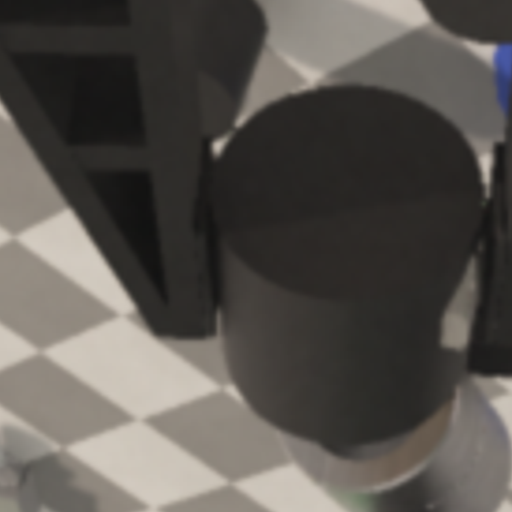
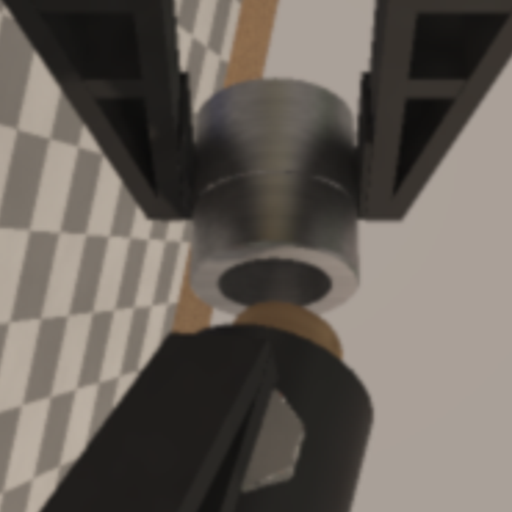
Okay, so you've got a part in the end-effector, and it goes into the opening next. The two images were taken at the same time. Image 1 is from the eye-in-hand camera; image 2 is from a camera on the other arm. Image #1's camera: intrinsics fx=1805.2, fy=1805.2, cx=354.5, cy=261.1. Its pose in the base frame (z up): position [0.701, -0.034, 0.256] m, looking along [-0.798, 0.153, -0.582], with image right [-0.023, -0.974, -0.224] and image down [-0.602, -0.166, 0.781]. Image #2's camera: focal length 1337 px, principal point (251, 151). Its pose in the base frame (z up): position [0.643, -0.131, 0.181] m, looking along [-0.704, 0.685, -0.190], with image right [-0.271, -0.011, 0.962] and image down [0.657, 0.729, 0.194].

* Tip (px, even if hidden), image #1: (344, 387)
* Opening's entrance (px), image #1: (365, 398)
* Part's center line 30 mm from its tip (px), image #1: (347, 208)
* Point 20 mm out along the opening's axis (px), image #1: (301, 328)
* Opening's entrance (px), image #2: (274, 284)
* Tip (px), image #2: (287, 340)
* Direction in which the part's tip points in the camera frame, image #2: [0.26, -0.63, 0.73]
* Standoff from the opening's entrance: 7.7 mm
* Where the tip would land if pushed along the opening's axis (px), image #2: (287, 282)
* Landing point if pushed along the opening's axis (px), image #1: (368, 412)
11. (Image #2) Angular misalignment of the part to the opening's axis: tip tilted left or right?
Right
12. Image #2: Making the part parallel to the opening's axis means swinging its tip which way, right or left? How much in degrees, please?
Left, 14 degrees
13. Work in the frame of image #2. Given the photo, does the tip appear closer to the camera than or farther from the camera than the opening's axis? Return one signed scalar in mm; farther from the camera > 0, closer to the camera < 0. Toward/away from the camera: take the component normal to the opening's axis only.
-0.6
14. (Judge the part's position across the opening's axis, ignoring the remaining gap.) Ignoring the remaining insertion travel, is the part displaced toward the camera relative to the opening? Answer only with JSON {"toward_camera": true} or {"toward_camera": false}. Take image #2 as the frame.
{"toward_camera": true}
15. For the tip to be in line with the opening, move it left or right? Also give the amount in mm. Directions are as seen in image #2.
Left, 1.5 mm
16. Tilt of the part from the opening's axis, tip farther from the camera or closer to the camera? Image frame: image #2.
Farther
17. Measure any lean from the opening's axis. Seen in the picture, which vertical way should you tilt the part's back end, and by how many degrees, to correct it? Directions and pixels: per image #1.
Down, 11°
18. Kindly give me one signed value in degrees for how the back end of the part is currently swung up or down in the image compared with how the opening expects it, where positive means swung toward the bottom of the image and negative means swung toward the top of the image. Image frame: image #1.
-11°
